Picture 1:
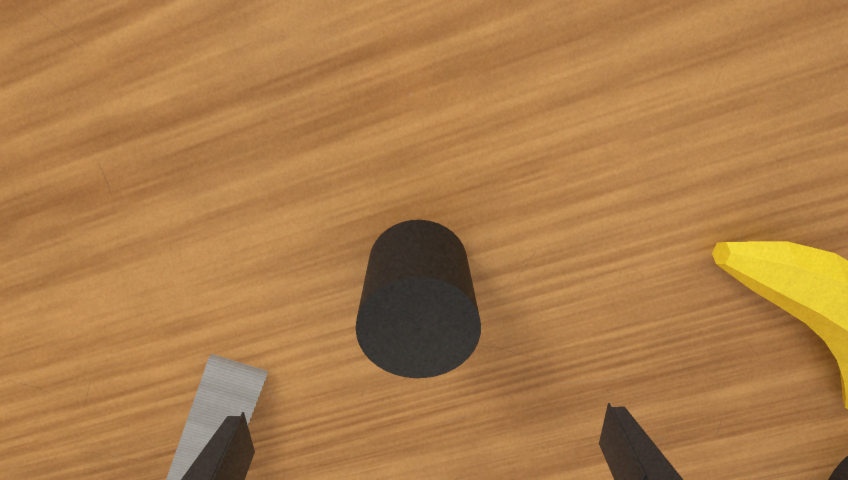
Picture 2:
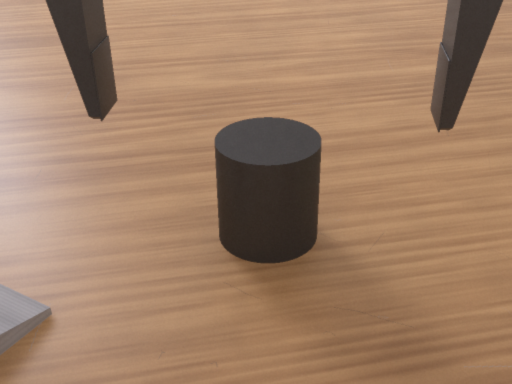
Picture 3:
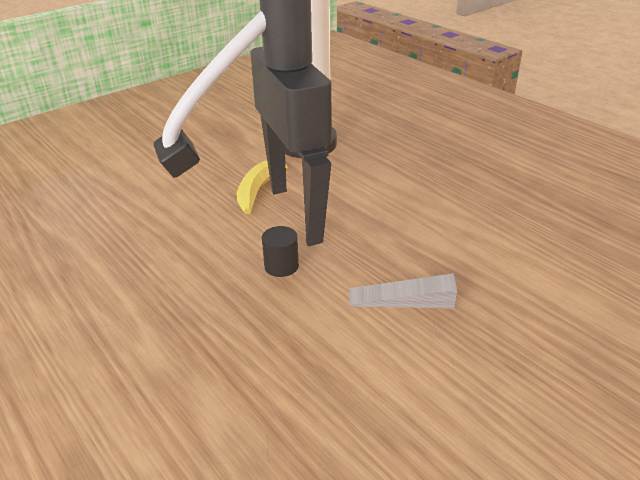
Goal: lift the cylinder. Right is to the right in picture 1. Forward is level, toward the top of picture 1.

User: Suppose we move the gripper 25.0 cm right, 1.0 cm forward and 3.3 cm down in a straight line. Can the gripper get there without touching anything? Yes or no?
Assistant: Yes
